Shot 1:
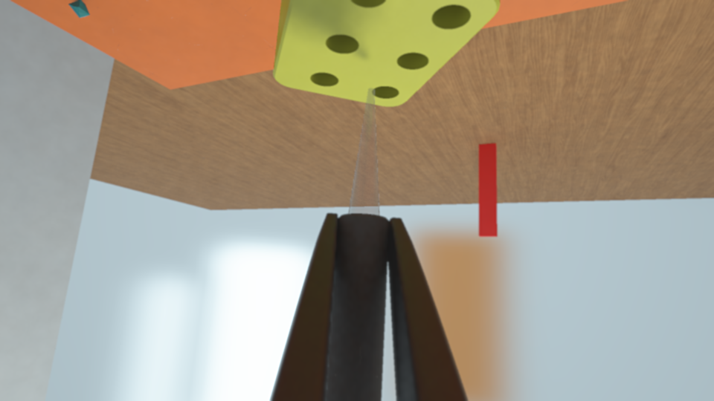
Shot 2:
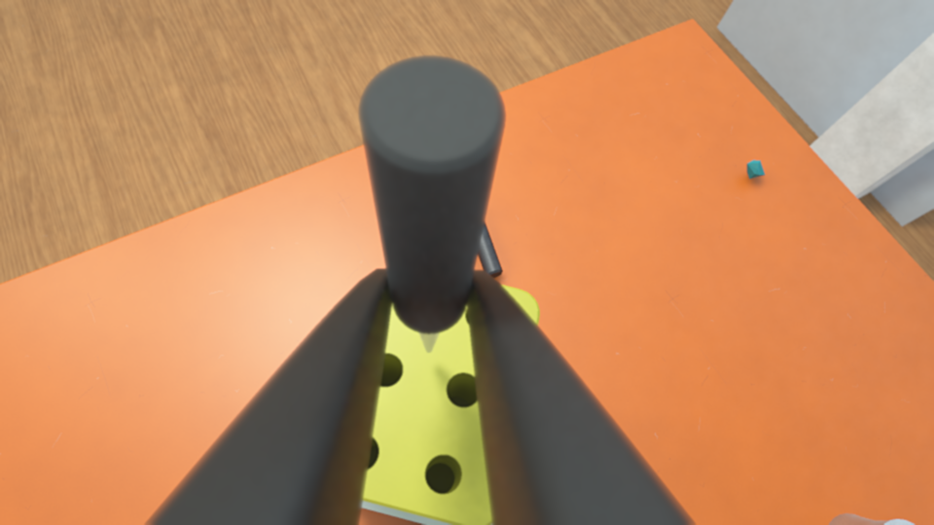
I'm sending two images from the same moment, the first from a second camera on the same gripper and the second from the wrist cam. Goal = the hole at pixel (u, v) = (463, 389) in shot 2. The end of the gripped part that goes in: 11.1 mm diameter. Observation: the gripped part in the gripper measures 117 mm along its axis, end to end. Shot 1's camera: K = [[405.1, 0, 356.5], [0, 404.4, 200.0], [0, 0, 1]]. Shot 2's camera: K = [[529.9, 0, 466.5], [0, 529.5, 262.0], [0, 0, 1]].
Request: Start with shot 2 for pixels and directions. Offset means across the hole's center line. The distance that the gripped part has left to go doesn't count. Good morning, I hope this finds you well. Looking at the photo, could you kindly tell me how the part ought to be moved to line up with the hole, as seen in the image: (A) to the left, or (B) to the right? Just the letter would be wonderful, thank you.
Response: B
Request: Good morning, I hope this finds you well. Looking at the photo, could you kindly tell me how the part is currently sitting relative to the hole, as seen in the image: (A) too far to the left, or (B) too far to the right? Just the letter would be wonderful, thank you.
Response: A
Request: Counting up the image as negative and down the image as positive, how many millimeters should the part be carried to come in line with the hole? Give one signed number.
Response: +10.8 mm
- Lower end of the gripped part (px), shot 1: (371, 89)
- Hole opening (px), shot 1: (342, 44)
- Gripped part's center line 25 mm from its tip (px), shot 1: (367, 153)
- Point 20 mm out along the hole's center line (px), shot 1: (338, 97)
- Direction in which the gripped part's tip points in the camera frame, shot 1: [0.06, -0.98, 0.20]
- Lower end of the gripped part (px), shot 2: (429, 349)
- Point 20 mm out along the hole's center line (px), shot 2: (467, 377)
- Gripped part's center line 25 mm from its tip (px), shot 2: (429, 327)
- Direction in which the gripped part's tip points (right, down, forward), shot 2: [-0.07, 0.40, 0.91]
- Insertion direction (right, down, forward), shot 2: [-0.07, 0.40, 0.91]
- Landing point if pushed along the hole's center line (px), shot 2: (428, 357)
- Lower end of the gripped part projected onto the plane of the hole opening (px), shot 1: (372, 64)
